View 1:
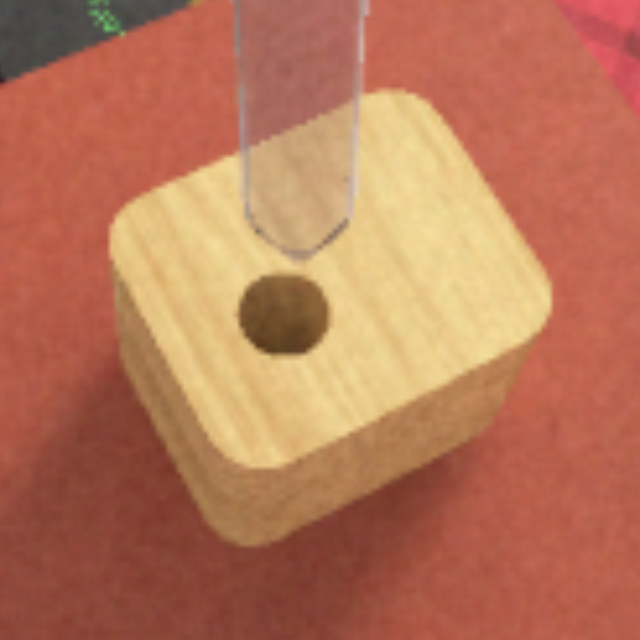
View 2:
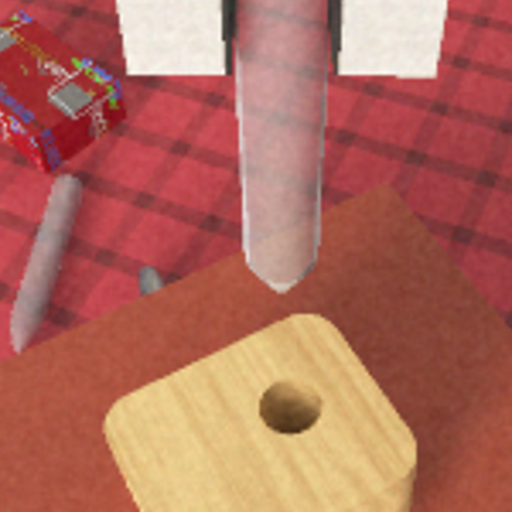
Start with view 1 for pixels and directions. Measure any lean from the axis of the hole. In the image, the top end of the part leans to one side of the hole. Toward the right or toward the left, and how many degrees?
Toward the left, 4°
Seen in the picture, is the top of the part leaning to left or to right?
left
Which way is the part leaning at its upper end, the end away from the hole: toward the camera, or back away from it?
Back away from it
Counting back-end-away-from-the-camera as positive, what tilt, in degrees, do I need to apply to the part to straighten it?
-4 degrees
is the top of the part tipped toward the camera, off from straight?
no
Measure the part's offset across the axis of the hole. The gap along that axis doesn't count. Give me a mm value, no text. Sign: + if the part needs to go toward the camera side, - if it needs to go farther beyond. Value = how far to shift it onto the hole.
-6.7
